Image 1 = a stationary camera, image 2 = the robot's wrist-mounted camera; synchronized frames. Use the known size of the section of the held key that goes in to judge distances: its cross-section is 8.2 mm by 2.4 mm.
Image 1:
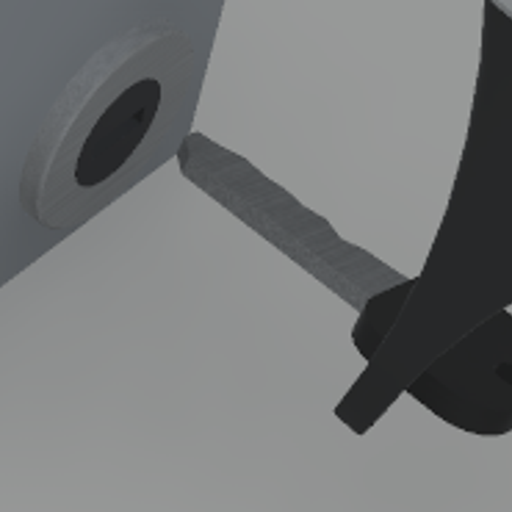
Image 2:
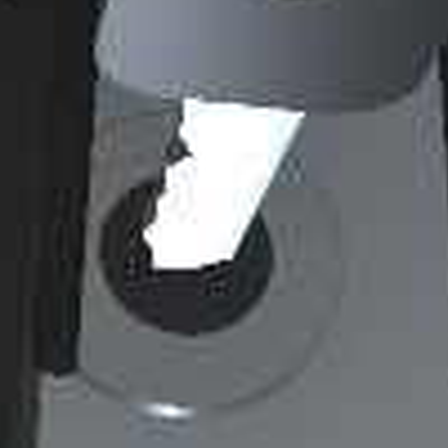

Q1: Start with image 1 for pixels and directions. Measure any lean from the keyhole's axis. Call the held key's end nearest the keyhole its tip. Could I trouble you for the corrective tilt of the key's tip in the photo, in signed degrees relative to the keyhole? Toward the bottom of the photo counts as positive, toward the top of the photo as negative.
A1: +2°
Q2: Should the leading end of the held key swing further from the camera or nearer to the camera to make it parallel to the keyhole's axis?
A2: Nearer
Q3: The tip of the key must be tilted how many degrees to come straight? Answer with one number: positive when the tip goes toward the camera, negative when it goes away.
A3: +2°
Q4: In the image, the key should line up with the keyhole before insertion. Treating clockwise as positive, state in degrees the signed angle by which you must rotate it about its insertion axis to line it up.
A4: -19°
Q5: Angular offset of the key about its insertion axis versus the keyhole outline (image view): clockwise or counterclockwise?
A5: clockwise
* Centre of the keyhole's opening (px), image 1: (118, 133)
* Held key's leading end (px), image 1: (187, 142)
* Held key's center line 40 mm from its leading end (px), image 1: (465, 356)
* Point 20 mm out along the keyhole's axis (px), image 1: (256, 233)
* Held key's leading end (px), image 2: (171, 253)
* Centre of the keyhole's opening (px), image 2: (186, 252)
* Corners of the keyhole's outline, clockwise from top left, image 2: (130, 248), (232, 224), (242, 256), (140, 280)
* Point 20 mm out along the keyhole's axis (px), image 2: (220, 152)
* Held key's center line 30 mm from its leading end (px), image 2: (245, 78)
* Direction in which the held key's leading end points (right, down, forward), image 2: [-0.20, 0.54, 0.81]
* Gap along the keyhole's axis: 7.2 mm
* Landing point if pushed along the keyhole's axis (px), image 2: (161, 285)
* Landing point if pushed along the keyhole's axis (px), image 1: (137, 106)
